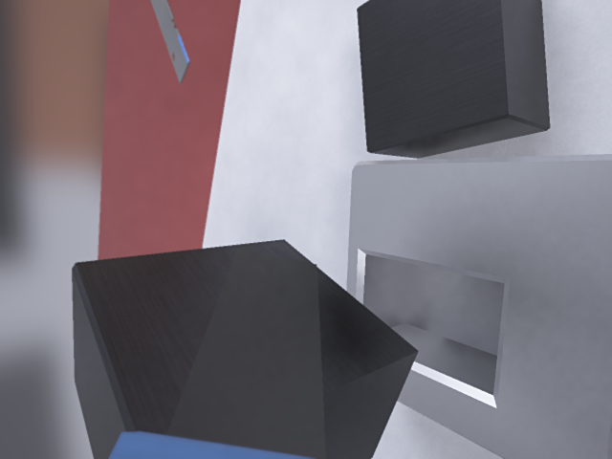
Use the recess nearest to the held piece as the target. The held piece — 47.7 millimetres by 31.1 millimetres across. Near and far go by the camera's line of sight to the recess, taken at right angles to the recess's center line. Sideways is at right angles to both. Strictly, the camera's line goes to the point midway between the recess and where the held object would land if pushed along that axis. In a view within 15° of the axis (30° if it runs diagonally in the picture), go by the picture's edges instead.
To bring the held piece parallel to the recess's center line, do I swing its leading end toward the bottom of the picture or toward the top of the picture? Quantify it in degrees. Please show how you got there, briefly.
Leading end at [326, 336]
50 mm back along its center line: [108, 408]
If it were straight, that would be at [110, 406]
The difference has a component of 1.0 px toward the bottom of the picture
At about 6.18 px/mm, that's 1.0 / 6.18 = 0.2 mm
Its back end leans asin(0.2 / 50) = 0° that way
Final answer: 0°
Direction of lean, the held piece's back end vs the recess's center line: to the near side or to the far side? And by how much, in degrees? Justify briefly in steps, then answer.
If it were straight, the held piece would be seen about 50° from end-on
It's seen about 52° from end-on
Its back end leans 52 - 50 = 2° to the far side, so its leading end points to the near side
Final answer: Far side, 2°
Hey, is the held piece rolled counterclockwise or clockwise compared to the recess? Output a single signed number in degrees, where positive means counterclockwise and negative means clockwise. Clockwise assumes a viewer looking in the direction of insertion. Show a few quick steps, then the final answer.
Across its leading end, its midline runs from [277, 287] to [393, 404]
Matched to the recess, that would run from [274, 310] to [400, 372]
So it's rolled about 19° clockwise
Final answer: -19
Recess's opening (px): [417, 316]
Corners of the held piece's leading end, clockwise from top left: [287, 242], [416, 350], [373, 450], [268, 327]
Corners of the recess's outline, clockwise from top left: [362, 254], [501, 284], [490, 398], [357, 339]
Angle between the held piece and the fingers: 53°
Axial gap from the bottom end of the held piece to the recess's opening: 39.7 mm
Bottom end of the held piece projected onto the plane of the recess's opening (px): [416, 306]
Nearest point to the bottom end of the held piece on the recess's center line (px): [327, 349]
